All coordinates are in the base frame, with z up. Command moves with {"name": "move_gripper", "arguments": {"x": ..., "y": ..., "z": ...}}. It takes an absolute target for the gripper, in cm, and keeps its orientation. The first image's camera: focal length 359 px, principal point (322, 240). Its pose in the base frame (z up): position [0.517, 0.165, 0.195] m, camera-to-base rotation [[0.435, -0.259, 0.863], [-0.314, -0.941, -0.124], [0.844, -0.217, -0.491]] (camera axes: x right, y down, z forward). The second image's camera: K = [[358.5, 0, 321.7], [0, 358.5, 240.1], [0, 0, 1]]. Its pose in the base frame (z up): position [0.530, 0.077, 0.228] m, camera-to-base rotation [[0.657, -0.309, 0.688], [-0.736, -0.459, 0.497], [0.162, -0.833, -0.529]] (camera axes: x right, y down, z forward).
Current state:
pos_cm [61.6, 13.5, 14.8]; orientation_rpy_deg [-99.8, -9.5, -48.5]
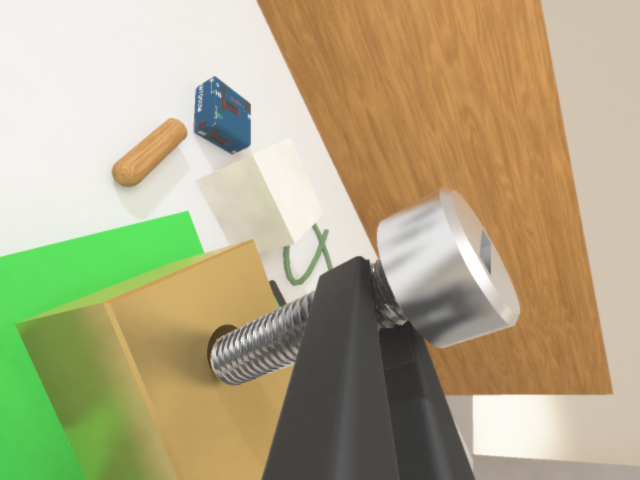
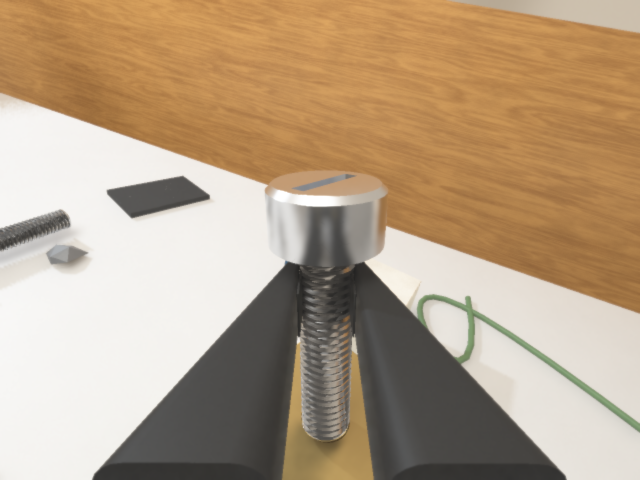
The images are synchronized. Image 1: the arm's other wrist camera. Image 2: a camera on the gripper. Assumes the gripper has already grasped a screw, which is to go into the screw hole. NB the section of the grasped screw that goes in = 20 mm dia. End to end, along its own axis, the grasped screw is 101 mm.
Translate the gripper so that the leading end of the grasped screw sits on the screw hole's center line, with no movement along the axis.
{"name": "move_gripper", "arguments": {"x": 61.9, "y": 13.7, "z": 14.8}}
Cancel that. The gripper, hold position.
{"name": "move_gripper", "arguments": {"x": 61.6, "y": 13.5, "z": 14.8}}
